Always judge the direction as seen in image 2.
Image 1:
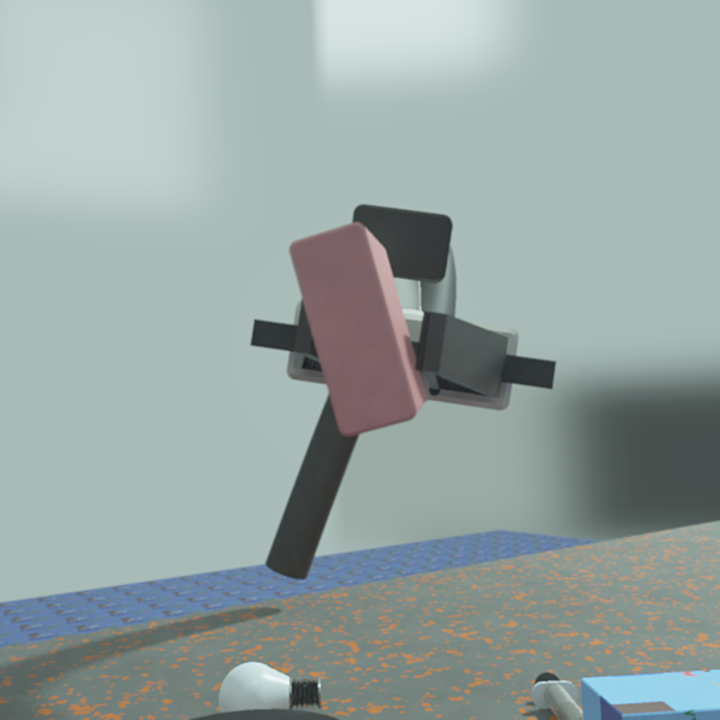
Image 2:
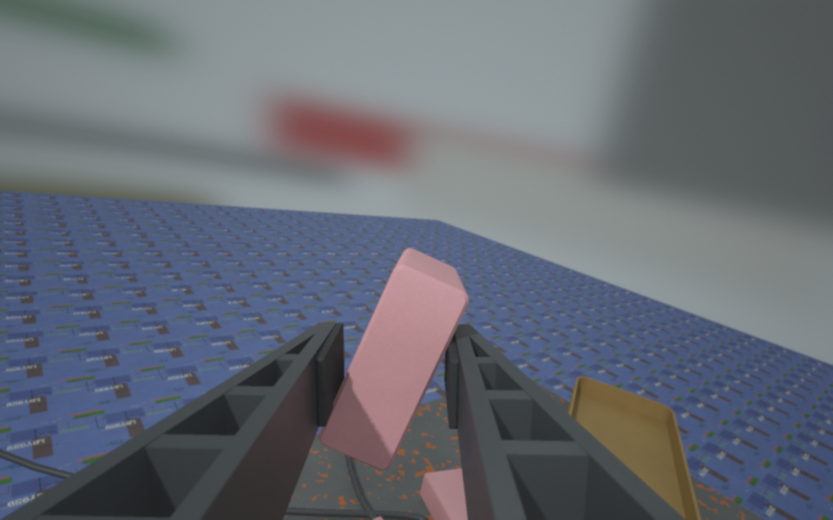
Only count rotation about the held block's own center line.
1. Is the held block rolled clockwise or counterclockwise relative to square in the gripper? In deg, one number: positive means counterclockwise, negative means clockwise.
-24

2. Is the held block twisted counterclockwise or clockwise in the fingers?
Clockwise
